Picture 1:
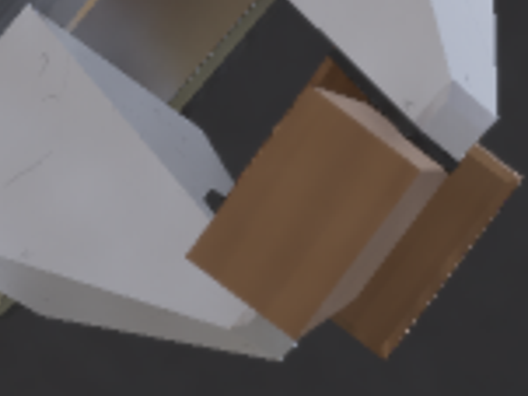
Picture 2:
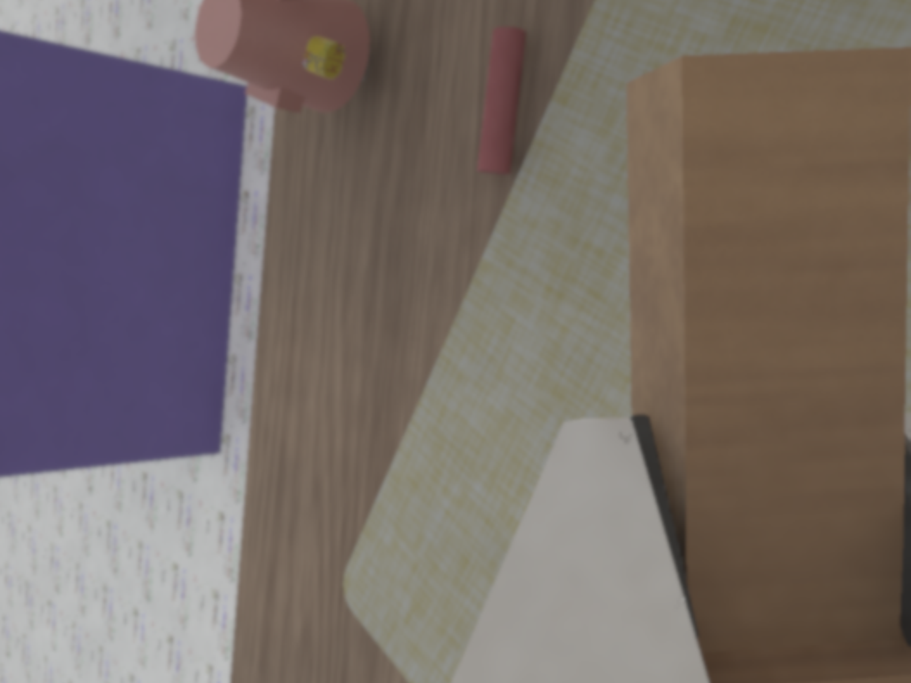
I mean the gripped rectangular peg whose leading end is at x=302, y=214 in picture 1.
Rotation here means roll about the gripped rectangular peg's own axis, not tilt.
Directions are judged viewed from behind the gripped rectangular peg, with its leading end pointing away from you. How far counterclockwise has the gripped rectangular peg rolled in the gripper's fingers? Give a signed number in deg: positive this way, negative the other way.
-5
